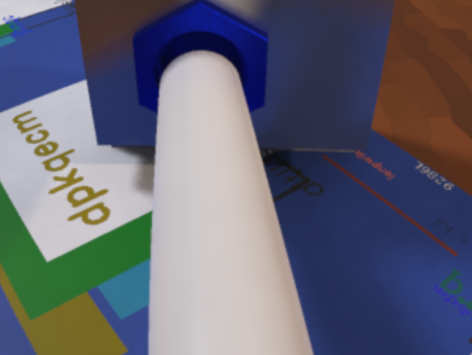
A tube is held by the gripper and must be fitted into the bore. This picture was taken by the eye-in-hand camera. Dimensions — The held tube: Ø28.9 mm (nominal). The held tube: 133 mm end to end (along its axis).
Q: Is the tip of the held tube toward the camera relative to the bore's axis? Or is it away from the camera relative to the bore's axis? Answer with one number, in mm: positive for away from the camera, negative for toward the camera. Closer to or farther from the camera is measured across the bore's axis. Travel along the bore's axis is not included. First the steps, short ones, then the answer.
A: Tip at (200, 88), bore at (200, 73)
Gap along the axis ≈ 6.3 mm
Pushed straight in, it lands at (201, 80)
Its miss has a component of 6.5 px away from the camera
Scale that way ≈ 2.37 px/mm
Offset = 6.5 / 2.37 = 2.7 mm
Answer: 2.7
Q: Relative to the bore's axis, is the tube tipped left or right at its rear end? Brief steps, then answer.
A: Tip at (200, 88)
50 mm back along its center line: (207, 160)
If it were straight, that would be at (188, 180)
The difference has a component of 16.6 px right
At about 3.59 px/mm, that's 16.6 / 3.59 = 4.6 mm
Its rear end leans asin(4.6 / 50) = 5° that way, so its tip points left
Answer: Right
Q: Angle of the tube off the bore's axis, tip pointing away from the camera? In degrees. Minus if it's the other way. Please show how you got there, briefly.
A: If it were straight, the tube would be seen about 31° from end-on
It's seen about 23° from end-on
Its rear end leans 31 - 23 = 8° toward the camera, so its tip points away from the camera
Answer: 8
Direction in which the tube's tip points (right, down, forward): [-0.12, -0.57, 0.81]
